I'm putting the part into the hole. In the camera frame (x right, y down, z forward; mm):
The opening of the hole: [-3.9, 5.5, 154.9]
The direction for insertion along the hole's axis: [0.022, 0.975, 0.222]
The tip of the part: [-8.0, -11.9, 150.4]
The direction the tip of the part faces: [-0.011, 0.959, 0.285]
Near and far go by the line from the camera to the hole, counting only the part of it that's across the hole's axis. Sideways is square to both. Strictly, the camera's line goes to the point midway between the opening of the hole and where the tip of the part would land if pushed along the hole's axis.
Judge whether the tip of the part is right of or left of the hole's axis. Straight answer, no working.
left
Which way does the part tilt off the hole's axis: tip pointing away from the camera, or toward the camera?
away
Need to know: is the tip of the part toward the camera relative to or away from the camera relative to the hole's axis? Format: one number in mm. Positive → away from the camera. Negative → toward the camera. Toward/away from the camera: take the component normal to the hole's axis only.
-0.3
